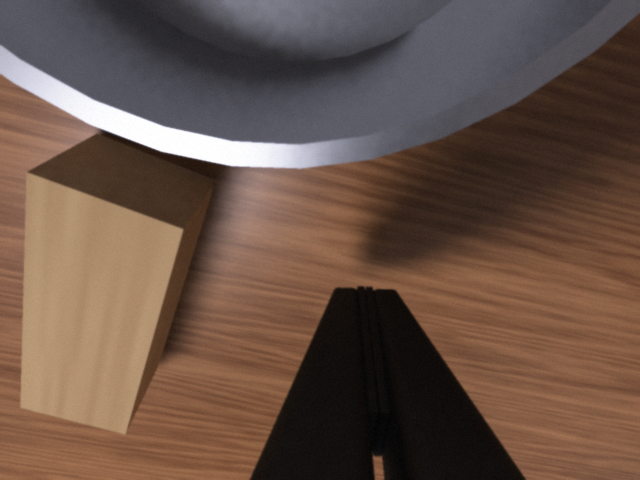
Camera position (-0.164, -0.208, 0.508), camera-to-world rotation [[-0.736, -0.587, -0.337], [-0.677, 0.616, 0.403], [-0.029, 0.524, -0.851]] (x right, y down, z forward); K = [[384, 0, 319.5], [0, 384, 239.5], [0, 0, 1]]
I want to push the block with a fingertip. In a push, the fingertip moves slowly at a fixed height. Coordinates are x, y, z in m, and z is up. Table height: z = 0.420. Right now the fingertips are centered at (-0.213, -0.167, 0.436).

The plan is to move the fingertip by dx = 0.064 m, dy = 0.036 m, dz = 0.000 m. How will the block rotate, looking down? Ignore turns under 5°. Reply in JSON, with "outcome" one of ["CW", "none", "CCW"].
{"outcome": "CCW"}
